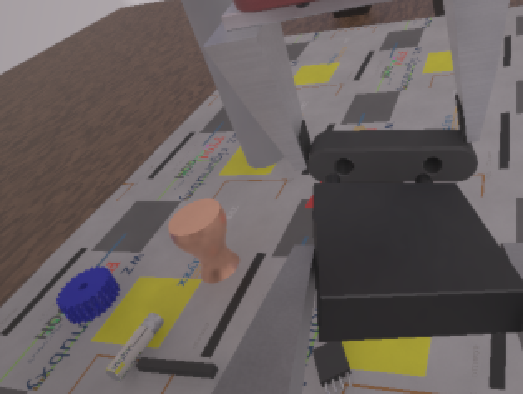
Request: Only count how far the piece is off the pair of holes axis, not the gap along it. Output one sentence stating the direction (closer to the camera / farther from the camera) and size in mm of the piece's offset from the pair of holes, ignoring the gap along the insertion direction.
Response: The piece is 2 mm farther from the camera.
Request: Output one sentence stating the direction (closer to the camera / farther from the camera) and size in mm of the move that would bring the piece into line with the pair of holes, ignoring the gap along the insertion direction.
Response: Move it 2 mm closer to the camera.
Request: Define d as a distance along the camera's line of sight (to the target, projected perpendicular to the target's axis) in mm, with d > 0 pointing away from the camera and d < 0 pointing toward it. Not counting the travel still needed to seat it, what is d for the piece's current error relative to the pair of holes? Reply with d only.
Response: 2
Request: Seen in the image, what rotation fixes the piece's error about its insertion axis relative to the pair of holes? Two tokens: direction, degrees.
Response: anticlockwise 5
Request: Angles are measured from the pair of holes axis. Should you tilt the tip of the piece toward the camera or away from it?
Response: toward
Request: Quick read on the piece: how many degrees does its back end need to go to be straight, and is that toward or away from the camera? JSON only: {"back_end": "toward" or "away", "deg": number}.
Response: {"back_end": "away", "deg": 6}
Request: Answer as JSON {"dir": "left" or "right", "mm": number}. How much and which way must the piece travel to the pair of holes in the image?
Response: {"dir": "right", "mm": 4}
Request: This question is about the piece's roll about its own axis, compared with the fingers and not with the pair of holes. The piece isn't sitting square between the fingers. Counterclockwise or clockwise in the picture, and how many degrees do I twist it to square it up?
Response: Counterclockwise, 4°
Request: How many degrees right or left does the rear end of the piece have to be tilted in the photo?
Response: 8° left.
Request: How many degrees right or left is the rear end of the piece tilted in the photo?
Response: 8° right.
